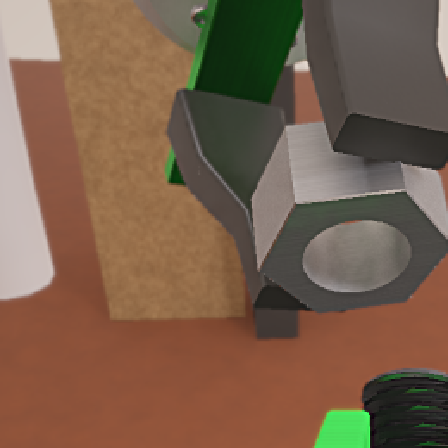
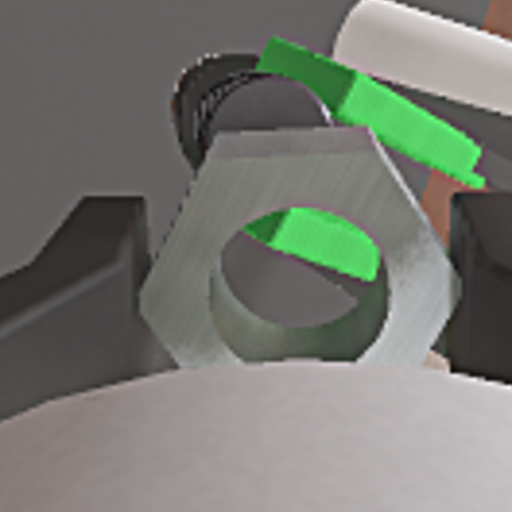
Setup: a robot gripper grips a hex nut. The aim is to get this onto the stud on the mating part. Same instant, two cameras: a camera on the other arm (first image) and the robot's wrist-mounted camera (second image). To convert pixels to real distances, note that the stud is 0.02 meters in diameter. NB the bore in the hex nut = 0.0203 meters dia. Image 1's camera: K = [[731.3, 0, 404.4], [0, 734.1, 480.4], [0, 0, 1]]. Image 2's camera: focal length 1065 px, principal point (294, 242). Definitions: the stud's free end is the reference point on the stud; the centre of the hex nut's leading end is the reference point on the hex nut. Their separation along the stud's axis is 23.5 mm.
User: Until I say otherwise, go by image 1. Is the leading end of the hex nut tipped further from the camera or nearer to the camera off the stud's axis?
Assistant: nearer
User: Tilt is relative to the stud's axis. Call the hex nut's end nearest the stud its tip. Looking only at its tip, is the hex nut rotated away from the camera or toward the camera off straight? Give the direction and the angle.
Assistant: Toward the camera, 4.3°
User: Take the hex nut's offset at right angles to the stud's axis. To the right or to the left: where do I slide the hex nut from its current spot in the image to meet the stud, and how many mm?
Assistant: To the right, 10.7 mm
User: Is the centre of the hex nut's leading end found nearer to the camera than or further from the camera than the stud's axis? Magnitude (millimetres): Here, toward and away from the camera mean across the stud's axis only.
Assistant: nearer, 6.2 mm
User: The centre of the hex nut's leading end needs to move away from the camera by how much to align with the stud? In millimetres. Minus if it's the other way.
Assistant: 6.2
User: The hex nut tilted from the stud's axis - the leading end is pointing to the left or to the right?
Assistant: right
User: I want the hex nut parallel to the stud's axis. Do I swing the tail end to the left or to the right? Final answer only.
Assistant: right
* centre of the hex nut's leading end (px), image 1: (357, 258)
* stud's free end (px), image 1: (413, 389)
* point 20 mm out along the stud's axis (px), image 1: (413, 294)
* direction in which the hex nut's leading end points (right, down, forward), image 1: [0.15, 0.92, -0.36]
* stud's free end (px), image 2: (270, 141)
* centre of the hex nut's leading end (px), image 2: (299, 253)
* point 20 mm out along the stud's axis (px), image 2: (286, 154)
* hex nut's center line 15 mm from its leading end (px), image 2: (299, 290)
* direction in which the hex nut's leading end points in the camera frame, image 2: [0.00, -0.27, 0.96]
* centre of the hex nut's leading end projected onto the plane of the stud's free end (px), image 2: (277, 224)
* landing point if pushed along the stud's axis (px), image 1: (354, 374)
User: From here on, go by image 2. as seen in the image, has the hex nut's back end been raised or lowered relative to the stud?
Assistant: it's been lowered.
